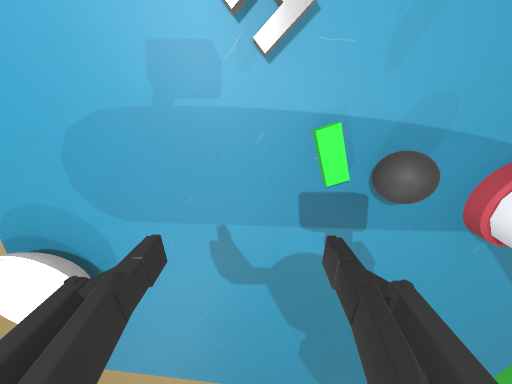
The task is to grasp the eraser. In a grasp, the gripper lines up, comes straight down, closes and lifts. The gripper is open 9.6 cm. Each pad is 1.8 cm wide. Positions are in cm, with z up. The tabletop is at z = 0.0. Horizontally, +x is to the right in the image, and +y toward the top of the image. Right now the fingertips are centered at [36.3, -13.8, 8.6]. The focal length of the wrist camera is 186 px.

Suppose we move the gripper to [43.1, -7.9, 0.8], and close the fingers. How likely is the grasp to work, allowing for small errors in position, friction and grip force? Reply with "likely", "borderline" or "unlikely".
likely
